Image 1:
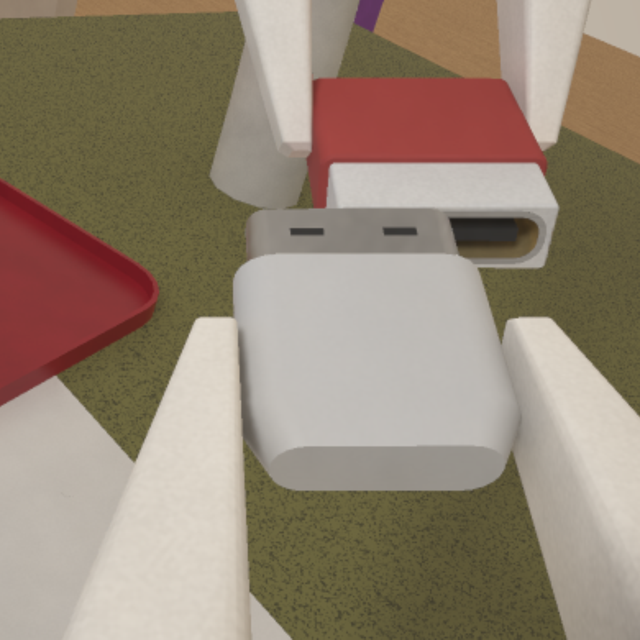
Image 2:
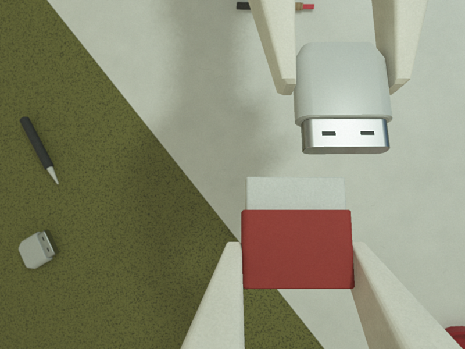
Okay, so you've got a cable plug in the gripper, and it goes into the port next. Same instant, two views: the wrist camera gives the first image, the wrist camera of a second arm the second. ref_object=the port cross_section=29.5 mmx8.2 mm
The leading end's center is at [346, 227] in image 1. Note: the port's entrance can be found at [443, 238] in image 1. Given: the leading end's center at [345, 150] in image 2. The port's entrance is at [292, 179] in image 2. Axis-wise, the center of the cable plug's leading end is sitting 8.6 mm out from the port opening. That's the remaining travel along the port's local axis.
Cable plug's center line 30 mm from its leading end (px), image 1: [375, 400]
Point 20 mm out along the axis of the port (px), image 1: [472, 327]
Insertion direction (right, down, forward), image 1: [0.00, -0.55, 0.83]
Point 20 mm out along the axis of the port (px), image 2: [291, 125]
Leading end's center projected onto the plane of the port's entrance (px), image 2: [346, 175]
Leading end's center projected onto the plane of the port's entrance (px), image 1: [340, 192]
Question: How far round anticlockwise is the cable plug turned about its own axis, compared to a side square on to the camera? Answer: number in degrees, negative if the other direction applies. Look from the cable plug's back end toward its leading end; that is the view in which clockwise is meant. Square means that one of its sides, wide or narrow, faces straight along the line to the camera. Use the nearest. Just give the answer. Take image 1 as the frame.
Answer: -12.0
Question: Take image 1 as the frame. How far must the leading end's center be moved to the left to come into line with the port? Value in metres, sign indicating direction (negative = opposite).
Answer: -0.0135
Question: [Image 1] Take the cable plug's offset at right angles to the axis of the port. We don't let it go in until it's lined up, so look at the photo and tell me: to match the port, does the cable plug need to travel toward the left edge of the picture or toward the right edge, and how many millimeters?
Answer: Toward the right edge, 13.5 mm
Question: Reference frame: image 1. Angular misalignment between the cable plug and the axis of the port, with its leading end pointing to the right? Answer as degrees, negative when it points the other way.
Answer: 1.5
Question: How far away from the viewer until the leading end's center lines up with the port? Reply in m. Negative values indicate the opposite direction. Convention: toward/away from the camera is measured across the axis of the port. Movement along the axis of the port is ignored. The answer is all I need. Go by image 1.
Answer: 0.0134
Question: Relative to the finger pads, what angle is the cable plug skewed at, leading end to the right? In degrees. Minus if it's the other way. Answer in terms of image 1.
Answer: -0.3
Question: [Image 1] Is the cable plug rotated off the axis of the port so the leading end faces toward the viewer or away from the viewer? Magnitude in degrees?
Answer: Toward, 5.7°
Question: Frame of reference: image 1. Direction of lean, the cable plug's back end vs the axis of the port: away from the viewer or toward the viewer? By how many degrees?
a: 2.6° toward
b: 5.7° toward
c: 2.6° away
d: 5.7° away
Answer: d
